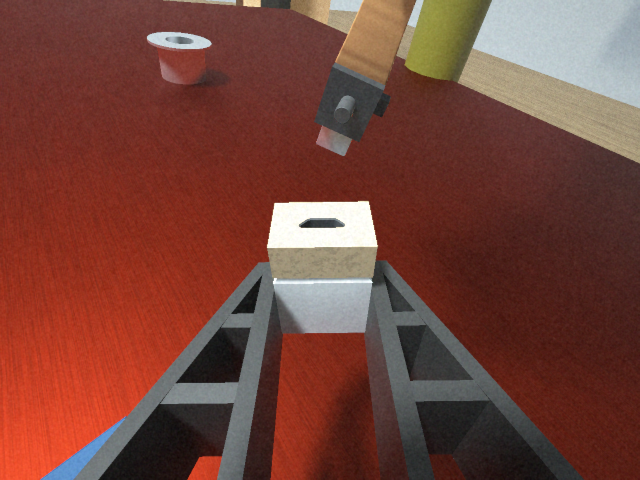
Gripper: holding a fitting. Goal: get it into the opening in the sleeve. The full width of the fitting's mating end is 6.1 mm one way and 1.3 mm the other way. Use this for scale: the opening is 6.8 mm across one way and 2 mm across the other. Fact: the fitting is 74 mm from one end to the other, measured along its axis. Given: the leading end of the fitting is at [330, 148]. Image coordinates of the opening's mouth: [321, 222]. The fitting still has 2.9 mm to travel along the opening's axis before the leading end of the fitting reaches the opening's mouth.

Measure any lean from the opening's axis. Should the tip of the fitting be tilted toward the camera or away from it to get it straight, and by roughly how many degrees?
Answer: Toward the camera, 7.5°
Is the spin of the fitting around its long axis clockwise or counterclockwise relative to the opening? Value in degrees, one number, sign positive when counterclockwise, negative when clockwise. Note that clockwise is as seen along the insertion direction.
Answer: -14.8
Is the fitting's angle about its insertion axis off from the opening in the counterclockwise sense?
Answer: No.
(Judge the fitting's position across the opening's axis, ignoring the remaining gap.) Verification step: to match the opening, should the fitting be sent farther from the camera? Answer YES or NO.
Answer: NO
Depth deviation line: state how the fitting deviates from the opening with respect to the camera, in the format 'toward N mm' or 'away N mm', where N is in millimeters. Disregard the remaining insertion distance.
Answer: away 19.4 mm
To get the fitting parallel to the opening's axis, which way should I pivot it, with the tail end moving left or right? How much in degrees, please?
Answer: 18.7° left
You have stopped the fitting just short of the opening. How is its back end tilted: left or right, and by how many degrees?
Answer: Right, 18.7°
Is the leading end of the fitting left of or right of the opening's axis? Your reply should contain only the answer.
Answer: Right
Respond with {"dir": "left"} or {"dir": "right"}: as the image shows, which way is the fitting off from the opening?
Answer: {"dir": "right"}
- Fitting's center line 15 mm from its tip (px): [361, 72]
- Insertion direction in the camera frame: [0.01, 0.74, 0.67]
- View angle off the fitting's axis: 58.4°
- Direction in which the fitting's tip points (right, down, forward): [-0.30, 0.61, 0.73]
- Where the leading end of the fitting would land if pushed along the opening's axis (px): [330, 162]
